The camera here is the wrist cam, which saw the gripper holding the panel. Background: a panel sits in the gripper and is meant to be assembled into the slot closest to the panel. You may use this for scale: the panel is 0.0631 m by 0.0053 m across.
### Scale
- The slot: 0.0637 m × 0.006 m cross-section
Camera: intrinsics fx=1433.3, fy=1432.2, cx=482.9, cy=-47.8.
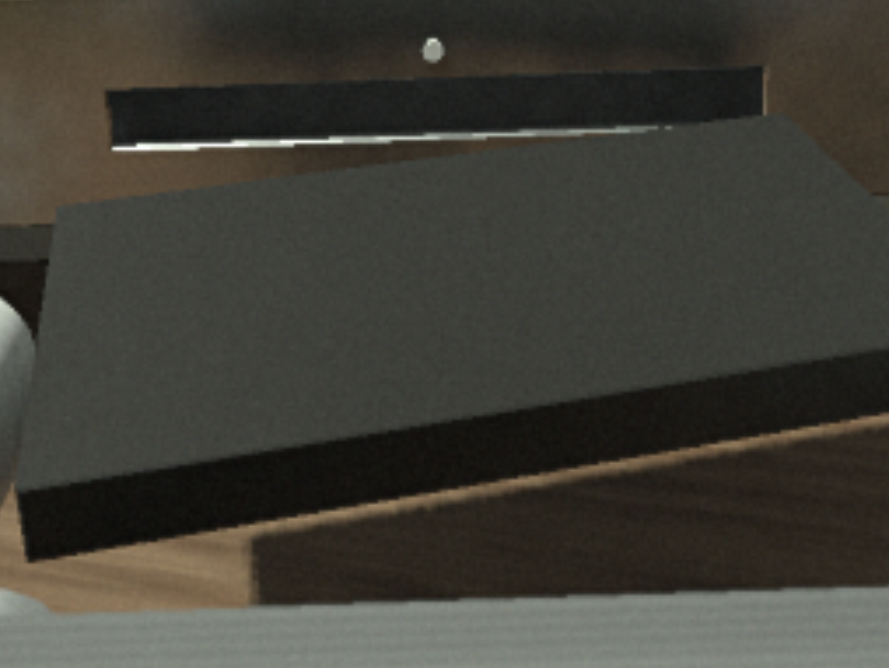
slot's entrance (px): (436, 108)
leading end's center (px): (439, 184)
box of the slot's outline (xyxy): [106, 67, 764, 148]
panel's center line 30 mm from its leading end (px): (521, 377)
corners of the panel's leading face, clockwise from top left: (57, 204), (782, 111), (781, 165), (65, 262)
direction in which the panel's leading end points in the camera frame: [-0.21, -0.28, 0.94]
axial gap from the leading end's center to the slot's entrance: 17 mm
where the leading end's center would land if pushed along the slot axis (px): (444, 106)
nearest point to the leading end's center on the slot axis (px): (430, 186)
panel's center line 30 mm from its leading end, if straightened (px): (425, 389)

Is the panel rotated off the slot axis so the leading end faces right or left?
left

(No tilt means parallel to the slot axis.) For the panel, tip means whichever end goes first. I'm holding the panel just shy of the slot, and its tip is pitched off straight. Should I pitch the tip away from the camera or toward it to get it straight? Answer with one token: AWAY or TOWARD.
TOWARD

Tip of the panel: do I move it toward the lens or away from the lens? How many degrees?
Toward the lens, 2°
